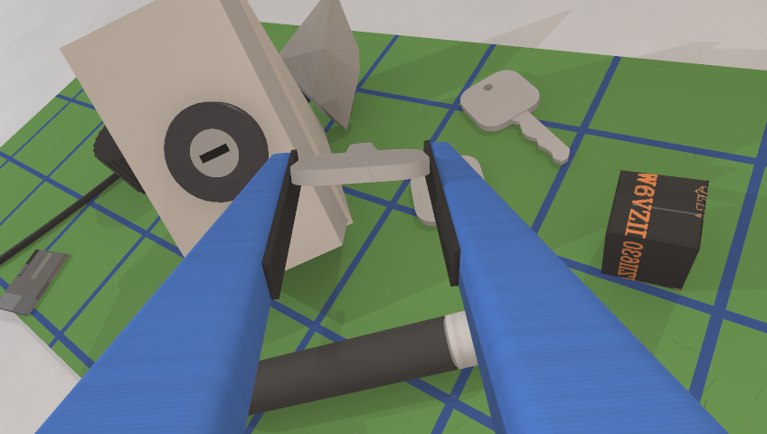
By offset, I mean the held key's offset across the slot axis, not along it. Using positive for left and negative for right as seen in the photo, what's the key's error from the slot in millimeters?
-45.7 mm
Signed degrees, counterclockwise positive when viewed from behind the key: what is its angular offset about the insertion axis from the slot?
-20.5
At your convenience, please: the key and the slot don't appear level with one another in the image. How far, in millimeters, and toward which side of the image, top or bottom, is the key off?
Toward the top, 2.1 mm
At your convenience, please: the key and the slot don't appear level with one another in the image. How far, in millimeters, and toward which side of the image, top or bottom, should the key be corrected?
Toward the bottom, 2.1 mm
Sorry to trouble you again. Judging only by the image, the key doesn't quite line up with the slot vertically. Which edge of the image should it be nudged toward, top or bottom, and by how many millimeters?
Bottom, 2.1 mm
